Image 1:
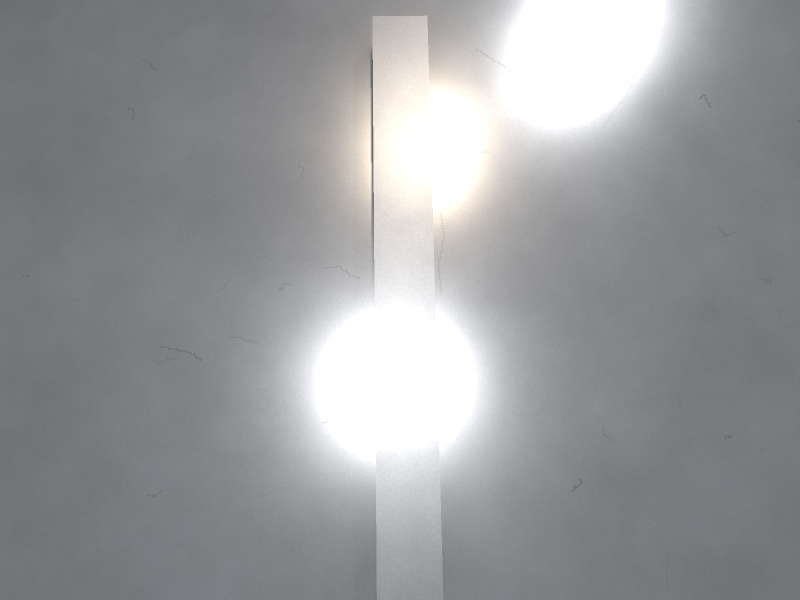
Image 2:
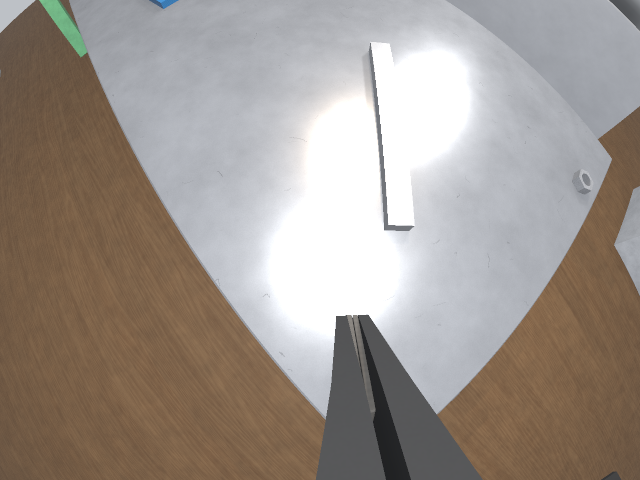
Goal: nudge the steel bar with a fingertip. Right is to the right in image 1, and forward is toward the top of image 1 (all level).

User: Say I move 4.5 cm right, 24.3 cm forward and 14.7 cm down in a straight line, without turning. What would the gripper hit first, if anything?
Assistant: The steel bar
